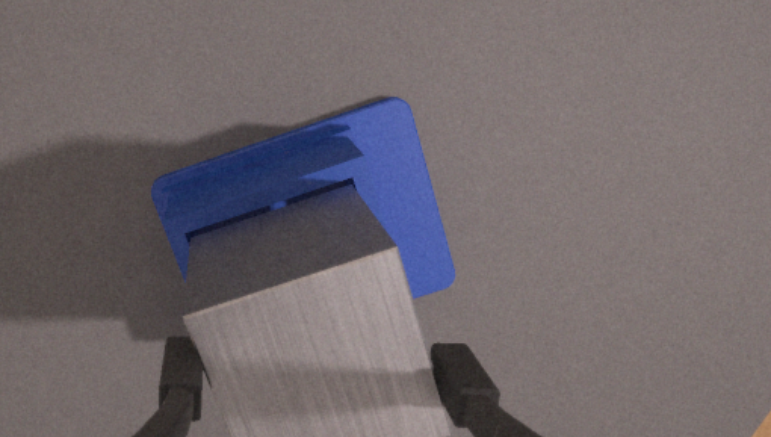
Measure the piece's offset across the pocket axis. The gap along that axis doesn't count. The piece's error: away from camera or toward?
Toward the camera.
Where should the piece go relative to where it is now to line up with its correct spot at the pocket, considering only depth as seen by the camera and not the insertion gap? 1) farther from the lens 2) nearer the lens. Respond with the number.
1
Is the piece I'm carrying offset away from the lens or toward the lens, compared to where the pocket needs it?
It's offset toward the lens.
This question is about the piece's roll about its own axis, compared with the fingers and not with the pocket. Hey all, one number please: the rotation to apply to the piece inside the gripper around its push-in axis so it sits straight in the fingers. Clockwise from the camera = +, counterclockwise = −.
20.9°
